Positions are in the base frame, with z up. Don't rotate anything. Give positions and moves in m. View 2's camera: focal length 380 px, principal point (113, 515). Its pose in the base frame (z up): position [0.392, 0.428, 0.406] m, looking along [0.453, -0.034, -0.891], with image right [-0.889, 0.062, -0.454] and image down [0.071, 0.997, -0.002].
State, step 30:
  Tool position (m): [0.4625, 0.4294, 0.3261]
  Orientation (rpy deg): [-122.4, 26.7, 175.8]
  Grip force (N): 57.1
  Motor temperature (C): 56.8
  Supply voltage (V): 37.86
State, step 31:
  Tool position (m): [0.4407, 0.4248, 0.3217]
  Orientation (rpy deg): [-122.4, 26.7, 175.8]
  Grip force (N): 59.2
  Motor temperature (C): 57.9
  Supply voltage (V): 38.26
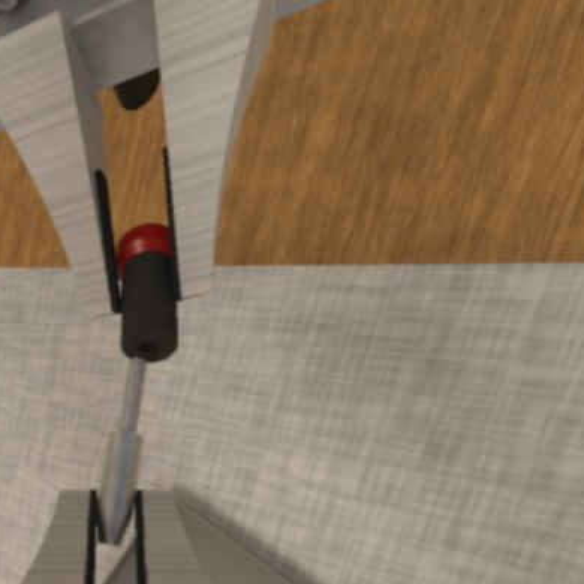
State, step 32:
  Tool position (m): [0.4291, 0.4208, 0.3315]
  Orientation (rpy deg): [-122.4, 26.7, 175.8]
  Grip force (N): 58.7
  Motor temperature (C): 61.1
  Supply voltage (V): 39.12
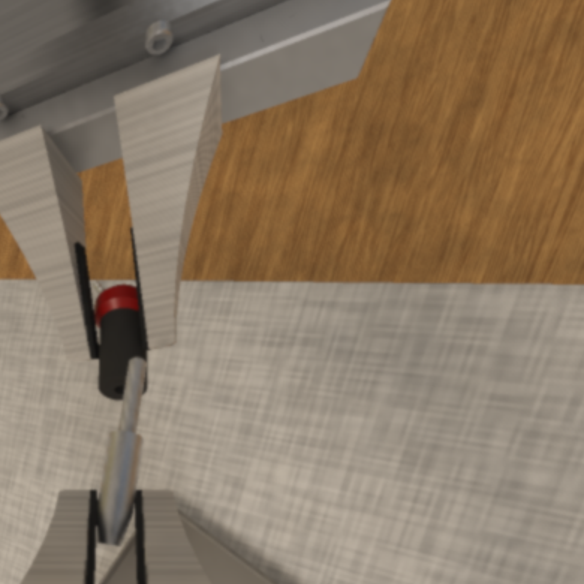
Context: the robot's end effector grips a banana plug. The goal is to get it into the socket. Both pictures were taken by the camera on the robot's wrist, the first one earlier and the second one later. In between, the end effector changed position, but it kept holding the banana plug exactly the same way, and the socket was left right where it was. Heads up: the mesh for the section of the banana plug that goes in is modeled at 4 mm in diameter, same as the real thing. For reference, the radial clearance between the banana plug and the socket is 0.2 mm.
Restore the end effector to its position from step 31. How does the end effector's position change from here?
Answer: [0.0116, 0.0040, -0.0098]
